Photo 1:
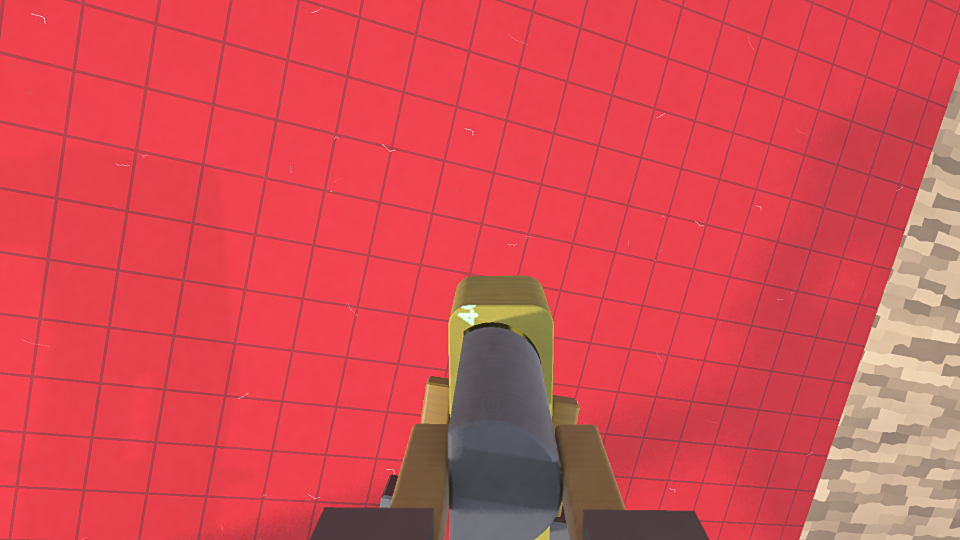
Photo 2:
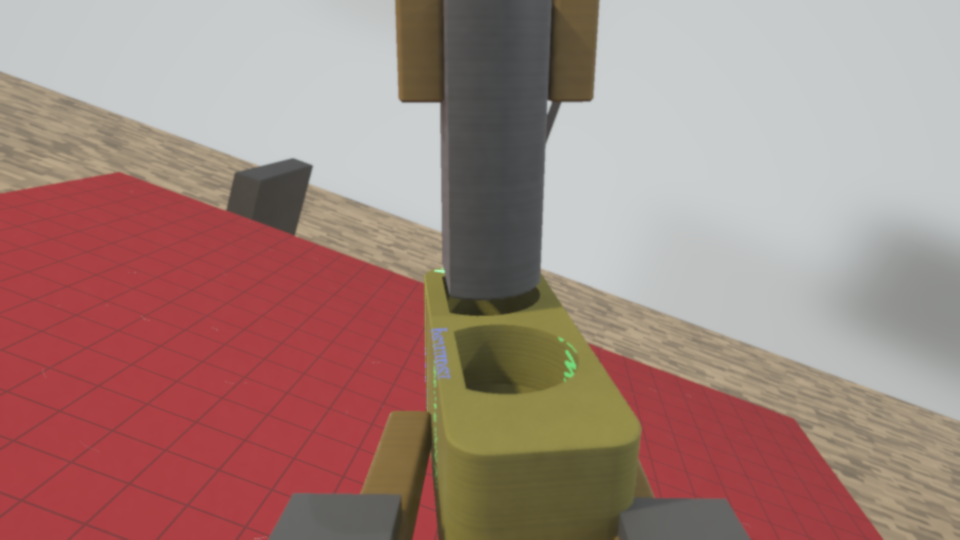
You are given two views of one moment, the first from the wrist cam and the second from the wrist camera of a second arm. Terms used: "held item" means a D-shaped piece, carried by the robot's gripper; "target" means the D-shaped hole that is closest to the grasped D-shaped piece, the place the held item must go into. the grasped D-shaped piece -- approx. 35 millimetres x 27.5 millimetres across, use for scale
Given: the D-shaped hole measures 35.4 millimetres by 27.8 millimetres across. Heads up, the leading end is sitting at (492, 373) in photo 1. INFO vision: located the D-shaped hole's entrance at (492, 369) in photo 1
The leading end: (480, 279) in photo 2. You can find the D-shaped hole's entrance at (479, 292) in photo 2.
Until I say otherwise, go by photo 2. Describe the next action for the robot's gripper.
It's lined up and straight, so guide it straight in.
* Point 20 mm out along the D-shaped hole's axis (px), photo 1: (492, 391)
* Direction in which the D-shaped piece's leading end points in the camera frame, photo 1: [0.02, -0.21, 0.98]
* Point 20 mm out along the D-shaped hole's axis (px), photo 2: (480, 226)
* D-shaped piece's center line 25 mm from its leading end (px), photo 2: (480, 194)
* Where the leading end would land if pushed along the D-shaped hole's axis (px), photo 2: (479, 292)
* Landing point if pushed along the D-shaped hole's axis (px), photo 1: (492, 369)
